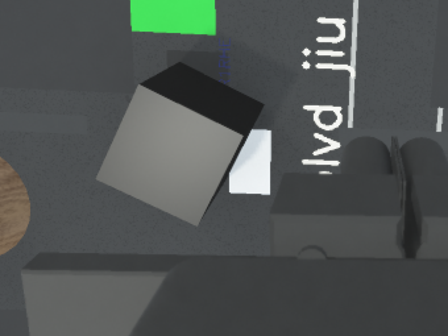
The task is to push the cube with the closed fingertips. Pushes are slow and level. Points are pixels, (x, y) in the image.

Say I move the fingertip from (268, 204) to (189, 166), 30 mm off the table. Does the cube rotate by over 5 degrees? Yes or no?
Yes
